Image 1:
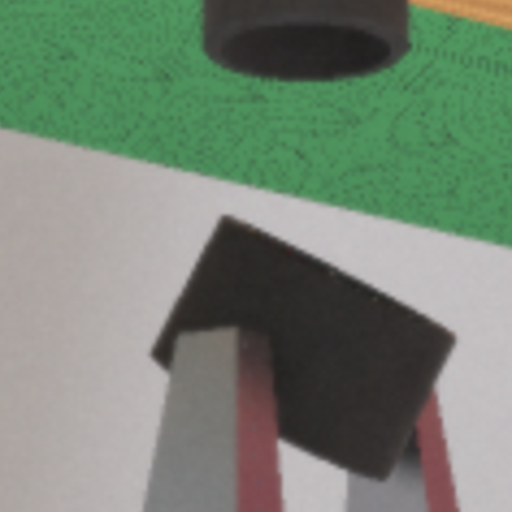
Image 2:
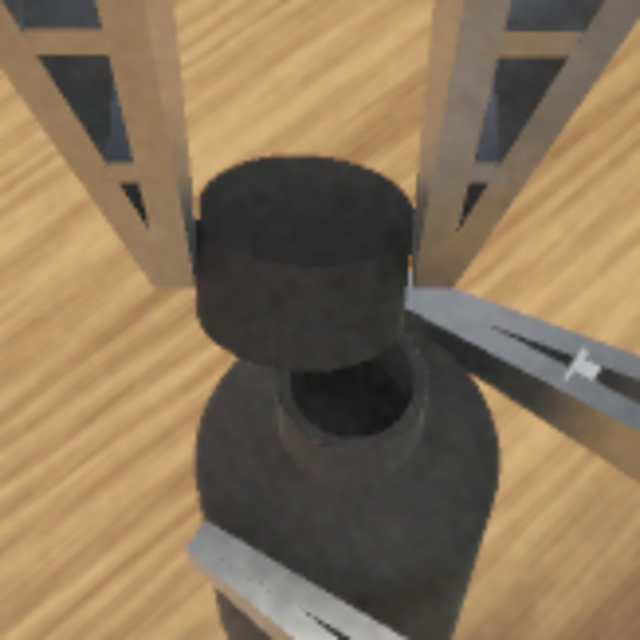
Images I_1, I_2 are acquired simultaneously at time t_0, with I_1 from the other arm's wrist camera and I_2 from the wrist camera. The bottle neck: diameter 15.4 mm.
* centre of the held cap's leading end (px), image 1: [340, 274]
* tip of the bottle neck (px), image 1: [305, 51]
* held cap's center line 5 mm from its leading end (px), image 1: [308, 336]
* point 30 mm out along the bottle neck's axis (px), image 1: [303, 472]
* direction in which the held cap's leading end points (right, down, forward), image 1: [0.46, -0.88, 0.14]
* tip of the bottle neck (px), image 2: [352, 379]
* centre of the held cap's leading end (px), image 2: [299, 311]
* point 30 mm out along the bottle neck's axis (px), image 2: [361, 242]
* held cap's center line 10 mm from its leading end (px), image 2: [305, 219]
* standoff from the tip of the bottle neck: 0.0156 m
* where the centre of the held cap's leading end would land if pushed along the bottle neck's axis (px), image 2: [300, 377]
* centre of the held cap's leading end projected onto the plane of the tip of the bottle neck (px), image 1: [339, 71]
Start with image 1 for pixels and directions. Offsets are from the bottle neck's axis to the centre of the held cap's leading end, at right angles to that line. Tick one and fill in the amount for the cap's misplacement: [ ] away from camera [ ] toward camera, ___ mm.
Away from camera, 4.6 mm
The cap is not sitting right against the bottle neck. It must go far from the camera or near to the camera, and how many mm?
Near to the camera, by 4.6 mm.
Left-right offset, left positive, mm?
-2.5 mm
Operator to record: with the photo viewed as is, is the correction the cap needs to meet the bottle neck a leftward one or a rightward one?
Leftward
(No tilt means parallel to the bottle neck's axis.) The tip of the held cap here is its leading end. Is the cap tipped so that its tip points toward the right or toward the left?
Its tip points toward the right.
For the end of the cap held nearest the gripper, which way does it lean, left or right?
left
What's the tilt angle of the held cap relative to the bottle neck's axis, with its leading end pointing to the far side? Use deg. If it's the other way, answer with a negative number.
-14.4
